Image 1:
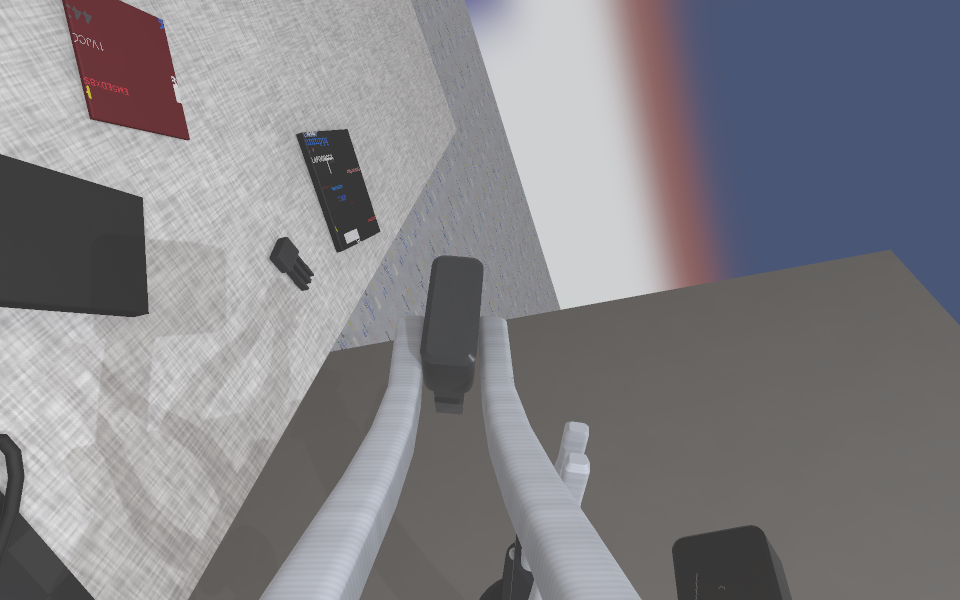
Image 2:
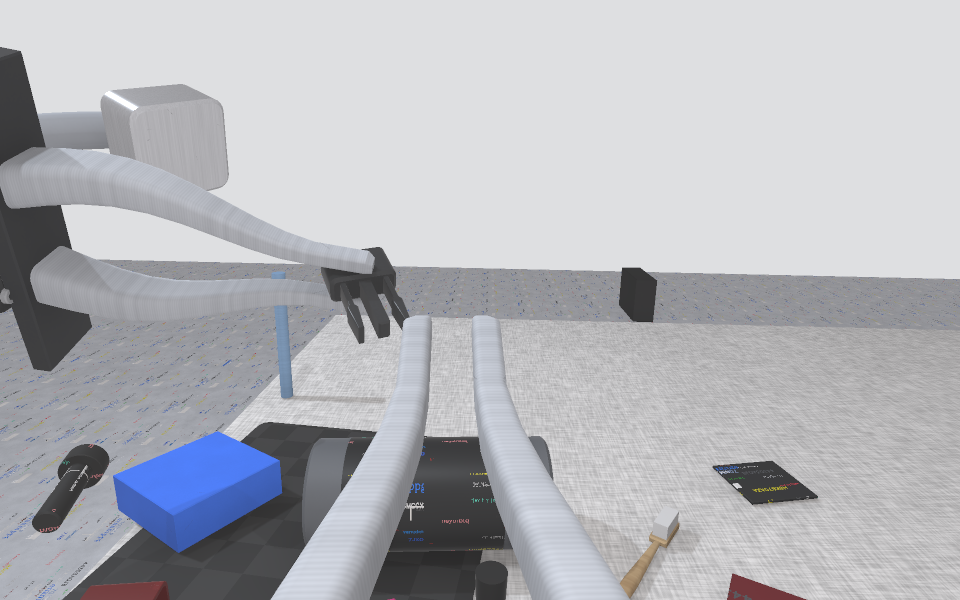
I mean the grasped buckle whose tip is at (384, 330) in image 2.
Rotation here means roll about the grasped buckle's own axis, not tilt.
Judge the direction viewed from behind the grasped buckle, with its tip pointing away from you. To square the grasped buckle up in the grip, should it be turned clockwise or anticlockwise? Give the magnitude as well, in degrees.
Anticlockwise, 5 deg

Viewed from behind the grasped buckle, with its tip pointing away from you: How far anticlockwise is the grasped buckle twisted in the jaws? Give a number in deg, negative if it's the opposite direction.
-5

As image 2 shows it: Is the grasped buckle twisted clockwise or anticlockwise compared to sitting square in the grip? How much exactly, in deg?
Anticlockwise, 5 deg

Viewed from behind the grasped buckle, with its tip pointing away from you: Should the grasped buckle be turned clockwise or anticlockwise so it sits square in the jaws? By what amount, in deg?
Anticlockwise, 5 deg
